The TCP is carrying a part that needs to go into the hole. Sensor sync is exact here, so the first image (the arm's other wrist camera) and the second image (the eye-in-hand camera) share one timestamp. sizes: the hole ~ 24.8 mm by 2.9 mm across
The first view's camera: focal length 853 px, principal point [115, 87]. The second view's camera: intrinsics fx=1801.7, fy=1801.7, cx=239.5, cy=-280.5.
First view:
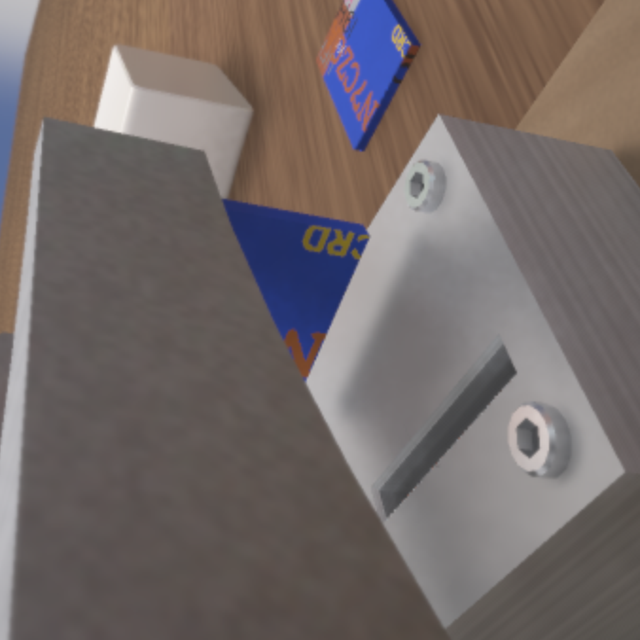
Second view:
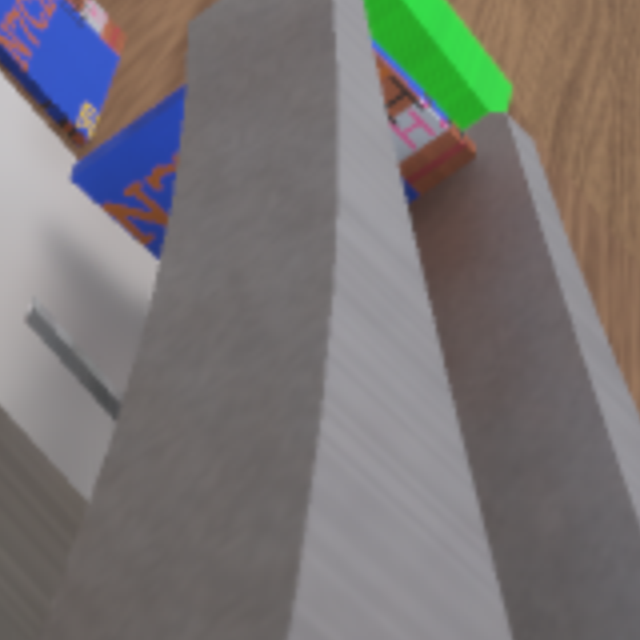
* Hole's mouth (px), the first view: [435, 436]
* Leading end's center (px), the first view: [329, 319]
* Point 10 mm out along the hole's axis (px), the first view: [336, 423]
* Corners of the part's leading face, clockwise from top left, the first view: [364, 224], [371, 236], [295, 406], [291, 393]
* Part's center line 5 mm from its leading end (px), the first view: [287, 312]
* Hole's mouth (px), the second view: [120, 409]
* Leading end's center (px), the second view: [150, 247]
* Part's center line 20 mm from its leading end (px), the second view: [304, 139]
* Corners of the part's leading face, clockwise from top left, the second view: [70, 167], [228, 310], [228, 325], [68, 180]
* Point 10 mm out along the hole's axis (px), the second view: [201, 353]
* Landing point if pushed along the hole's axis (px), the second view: [117, 270]
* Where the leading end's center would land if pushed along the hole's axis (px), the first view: [365, 325]
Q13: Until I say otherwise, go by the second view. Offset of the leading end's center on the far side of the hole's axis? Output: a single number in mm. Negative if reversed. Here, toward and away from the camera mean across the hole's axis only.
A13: +14
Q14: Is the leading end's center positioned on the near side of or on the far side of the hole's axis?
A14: Far side
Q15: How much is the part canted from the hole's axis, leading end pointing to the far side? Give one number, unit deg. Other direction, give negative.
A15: 0
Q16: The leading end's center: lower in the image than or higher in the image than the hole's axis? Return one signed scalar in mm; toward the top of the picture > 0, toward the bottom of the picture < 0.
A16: +11
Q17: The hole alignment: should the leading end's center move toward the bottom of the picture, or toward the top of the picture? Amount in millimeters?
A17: 11 mm down
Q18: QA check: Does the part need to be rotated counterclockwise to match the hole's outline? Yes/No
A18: No
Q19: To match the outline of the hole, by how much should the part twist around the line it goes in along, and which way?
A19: Clockwise, 12°.
